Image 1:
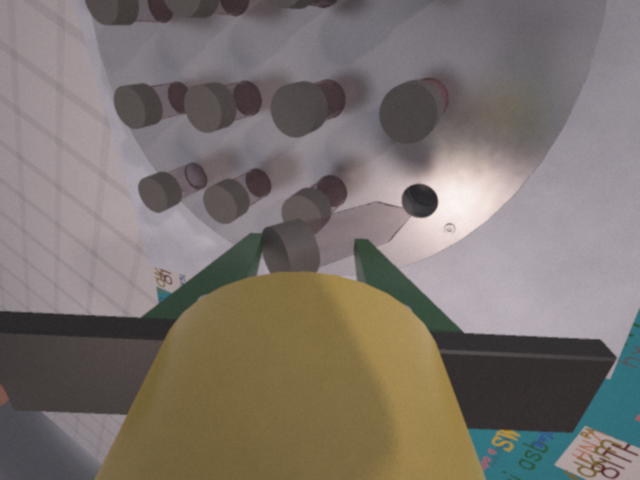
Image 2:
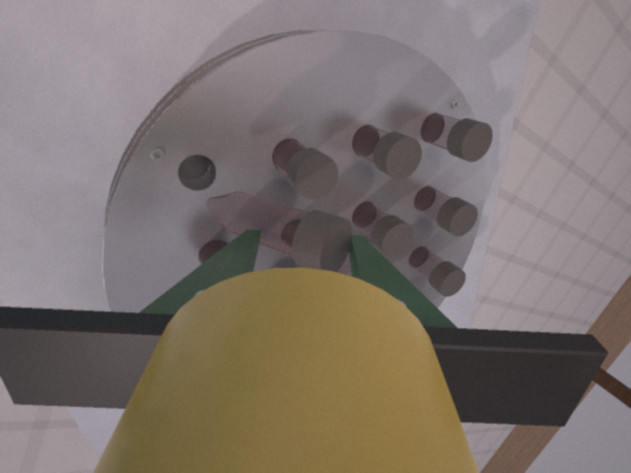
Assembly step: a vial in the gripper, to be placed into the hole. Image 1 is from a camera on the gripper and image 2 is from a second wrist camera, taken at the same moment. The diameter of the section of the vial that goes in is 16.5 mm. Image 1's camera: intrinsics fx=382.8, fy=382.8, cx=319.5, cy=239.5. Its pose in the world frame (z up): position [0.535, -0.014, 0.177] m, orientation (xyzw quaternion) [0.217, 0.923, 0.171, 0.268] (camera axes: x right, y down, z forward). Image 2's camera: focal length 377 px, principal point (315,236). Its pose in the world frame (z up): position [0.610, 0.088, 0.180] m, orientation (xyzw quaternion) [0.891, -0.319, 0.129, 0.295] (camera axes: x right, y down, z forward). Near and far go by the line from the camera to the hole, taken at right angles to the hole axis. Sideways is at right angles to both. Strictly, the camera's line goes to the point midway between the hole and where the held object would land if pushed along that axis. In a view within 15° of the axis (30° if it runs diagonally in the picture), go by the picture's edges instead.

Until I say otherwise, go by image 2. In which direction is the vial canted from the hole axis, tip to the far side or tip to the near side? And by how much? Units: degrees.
Near side, 11°
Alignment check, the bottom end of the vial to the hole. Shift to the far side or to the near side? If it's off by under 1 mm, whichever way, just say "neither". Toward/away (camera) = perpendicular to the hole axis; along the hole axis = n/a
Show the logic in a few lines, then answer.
Image 2: tip at (210,202), hole at (197,173)
Image 1: tip at (407,213), hole at (419,201)
Let g be the gap along the axis, d the offset away from image 2's camera, and s the offset to the right in image 2
s ≈ -1.3 mm
In image 2 it looks 12.5 mm out along the axis: 0.34 g + 0.94 d + 0.01 s = 12.5
In image 1 it looks 6.5 mm out along the axis: 0.4 g - 0.71 d + 0.58 s = 6.5
Solving: g = 25.4 mm, d = 4.1 mm
So: Near side
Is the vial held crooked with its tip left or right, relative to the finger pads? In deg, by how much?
Left, 55°
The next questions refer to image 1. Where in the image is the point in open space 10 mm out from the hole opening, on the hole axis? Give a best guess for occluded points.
(414,209)
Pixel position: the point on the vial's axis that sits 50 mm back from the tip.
(301,247)
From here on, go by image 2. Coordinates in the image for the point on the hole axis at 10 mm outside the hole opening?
(201,180)
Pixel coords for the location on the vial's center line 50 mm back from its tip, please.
(311,238)
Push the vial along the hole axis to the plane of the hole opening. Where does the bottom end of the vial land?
(199,182)
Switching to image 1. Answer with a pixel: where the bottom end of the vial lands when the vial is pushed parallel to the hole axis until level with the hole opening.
(420,192)
